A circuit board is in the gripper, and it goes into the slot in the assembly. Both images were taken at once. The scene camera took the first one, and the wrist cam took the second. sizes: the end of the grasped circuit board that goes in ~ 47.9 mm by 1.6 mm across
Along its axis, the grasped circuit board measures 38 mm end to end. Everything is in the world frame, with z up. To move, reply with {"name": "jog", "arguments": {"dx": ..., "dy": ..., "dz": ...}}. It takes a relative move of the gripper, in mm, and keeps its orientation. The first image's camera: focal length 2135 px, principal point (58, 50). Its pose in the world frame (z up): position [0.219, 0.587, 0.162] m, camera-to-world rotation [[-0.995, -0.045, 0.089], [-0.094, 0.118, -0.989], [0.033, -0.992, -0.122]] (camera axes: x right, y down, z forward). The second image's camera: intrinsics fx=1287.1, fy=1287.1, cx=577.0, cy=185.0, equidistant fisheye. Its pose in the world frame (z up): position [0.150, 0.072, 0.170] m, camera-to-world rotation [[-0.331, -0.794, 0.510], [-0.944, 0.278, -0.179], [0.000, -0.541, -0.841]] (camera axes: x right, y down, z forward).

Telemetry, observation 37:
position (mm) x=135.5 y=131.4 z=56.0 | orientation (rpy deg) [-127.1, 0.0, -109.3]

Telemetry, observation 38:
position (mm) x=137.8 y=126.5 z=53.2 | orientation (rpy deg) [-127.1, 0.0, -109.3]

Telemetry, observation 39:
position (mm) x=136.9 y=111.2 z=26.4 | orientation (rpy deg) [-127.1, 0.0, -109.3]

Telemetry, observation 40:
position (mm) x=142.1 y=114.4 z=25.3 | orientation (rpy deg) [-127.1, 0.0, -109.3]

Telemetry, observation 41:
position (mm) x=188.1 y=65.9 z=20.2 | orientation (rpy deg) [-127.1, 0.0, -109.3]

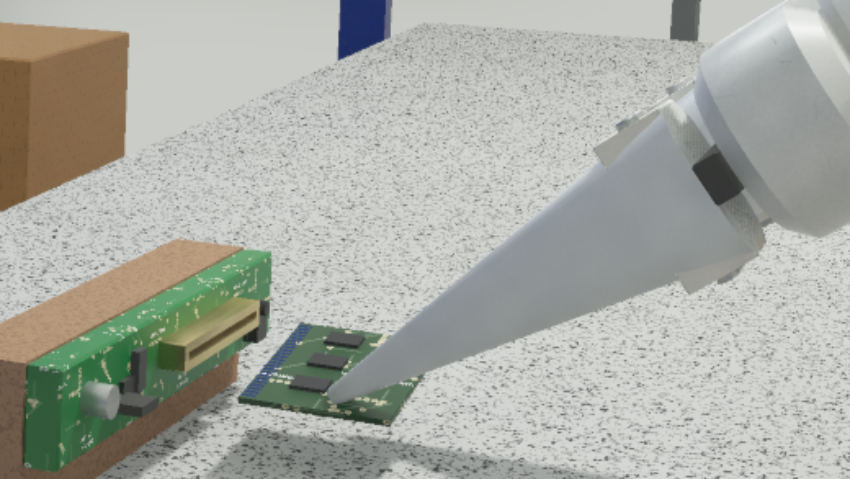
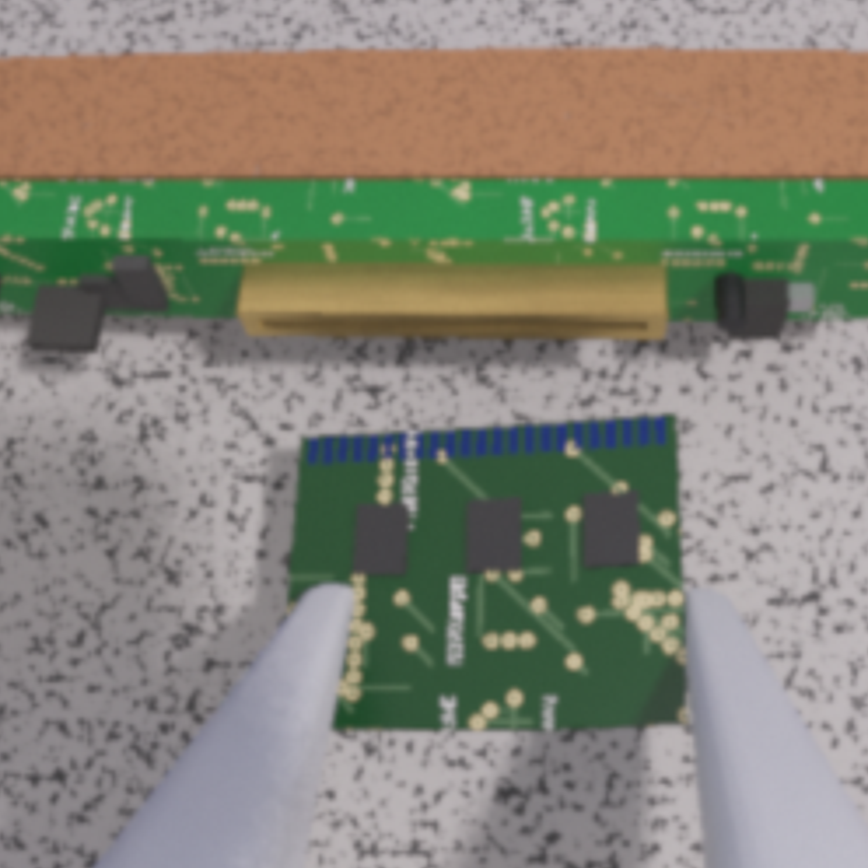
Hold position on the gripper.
{"name": "jog", "arguments": {"dx": 0.0, "dy": 0.0, "dz": 0.0}}
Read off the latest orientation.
[-127.1, 0.0, -109.3]
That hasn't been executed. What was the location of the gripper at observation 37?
x=135.5 y=131.4 z=56.0
